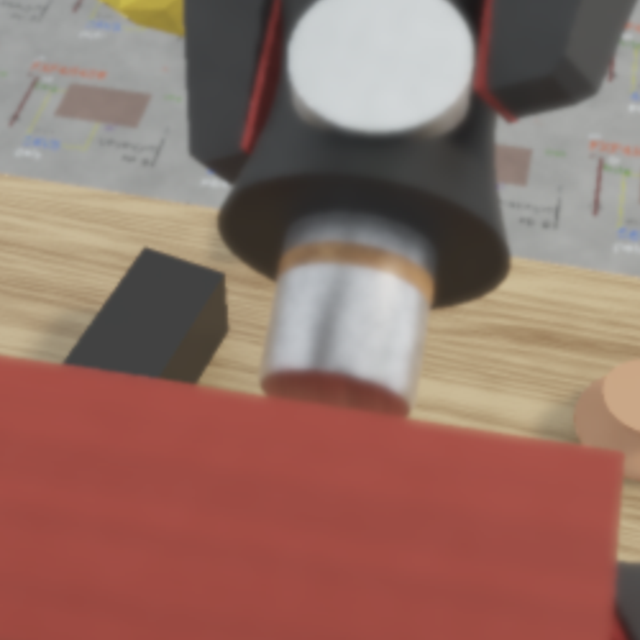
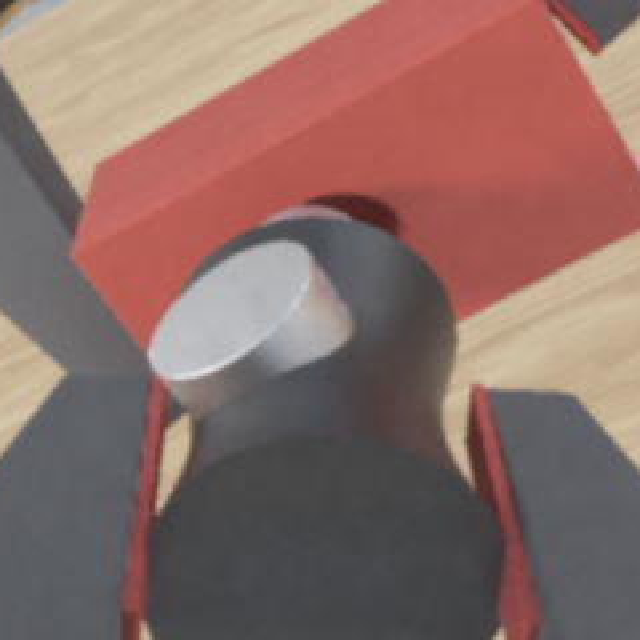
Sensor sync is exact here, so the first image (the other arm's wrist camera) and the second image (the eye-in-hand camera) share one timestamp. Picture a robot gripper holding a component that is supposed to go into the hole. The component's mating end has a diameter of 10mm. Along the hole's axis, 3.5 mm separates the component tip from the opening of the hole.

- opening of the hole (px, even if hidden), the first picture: [301, 458]
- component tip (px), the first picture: [334, 398]
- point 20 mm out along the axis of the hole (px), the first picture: [351, 187]
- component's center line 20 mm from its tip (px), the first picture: [381, 129]
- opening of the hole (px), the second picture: [343, 254]
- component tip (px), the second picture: [309, 262]
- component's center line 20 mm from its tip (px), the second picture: [316, 431]
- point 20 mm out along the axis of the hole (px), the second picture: [358, 414]
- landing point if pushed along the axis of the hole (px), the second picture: [308, 239]
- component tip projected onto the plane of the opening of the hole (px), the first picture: [325, 450]
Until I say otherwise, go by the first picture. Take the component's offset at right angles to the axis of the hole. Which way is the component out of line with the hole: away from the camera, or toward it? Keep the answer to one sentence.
It is out of line toward the camera.
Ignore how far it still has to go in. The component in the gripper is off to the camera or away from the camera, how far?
To the camera, 3 mm.
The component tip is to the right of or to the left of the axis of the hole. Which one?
right
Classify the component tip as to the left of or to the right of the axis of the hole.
right
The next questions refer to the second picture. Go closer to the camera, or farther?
Farther.
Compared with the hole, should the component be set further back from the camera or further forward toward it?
Further back
